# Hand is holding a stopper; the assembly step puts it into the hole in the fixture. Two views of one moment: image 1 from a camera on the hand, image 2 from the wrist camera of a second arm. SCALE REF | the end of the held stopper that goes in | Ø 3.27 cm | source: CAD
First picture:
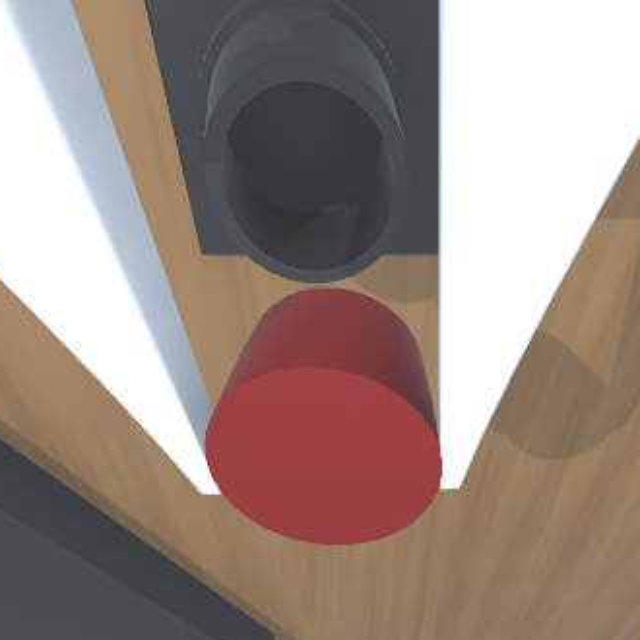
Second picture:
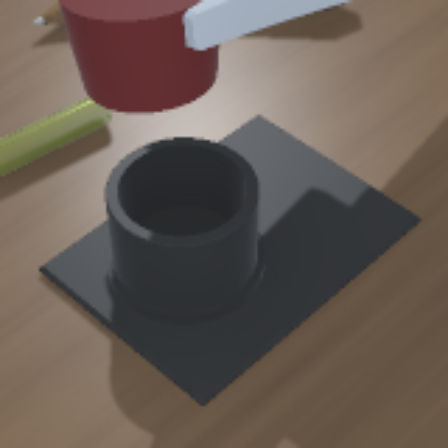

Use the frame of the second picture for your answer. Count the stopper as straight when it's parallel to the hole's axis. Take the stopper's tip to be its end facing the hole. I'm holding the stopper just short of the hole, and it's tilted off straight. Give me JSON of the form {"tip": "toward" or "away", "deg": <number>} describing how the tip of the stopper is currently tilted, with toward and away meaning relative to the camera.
{"tip": "toward", "deg": 8}
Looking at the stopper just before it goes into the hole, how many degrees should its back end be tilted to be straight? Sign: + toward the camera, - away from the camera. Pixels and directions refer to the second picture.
+8°
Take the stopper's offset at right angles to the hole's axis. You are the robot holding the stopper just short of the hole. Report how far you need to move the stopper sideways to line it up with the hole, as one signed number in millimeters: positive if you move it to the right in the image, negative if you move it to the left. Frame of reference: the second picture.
+5.9 mm
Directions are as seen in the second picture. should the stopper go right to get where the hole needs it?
yes
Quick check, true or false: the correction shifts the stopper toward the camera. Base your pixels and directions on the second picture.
False
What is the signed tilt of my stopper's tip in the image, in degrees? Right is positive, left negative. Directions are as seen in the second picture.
3°
